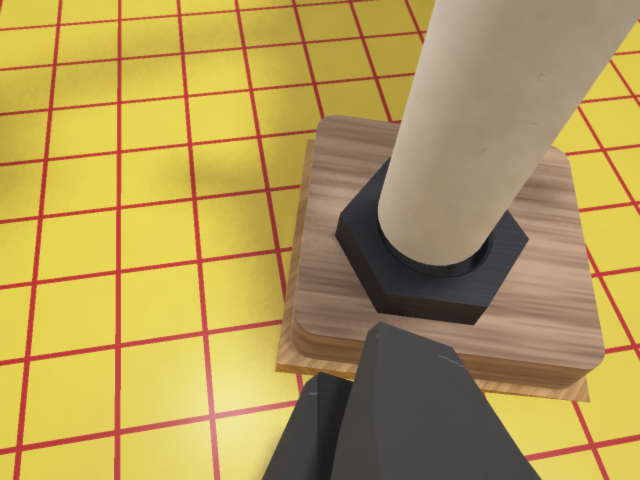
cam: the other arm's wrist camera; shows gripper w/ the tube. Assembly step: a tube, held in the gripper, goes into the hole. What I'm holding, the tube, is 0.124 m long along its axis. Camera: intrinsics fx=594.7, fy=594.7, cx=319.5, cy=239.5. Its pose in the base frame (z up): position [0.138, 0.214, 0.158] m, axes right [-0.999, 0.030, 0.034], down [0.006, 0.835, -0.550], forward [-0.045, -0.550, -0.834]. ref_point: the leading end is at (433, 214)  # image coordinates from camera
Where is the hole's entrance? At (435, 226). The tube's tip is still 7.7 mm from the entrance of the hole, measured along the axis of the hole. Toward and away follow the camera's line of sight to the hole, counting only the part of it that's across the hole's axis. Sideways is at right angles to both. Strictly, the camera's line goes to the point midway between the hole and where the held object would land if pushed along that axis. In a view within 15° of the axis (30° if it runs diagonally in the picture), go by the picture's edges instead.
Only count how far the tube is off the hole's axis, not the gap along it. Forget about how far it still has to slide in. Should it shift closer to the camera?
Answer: No

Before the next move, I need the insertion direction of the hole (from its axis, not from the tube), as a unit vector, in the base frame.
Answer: [0.07, -0.01, -1.00]

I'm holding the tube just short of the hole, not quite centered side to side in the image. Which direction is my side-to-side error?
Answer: Leftward.

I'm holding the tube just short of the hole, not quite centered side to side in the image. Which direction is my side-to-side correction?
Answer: Rightward.

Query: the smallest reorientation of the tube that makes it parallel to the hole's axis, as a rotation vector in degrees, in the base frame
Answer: [7, -3, 1]

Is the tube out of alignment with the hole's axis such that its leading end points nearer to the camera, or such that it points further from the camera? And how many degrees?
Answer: Further, 8 degrees

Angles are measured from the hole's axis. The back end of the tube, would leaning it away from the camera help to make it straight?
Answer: Yes
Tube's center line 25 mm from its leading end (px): (459, 158)
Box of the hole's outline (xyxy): [380, 182, 489, 274]
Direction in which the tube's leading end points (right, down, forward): [-0.05, 0.43, 0.90]
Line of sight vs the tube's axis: 31 degrees
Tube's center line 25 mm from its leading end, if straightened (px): (464, 147)
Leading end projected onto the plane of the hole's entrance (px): (425, 230)
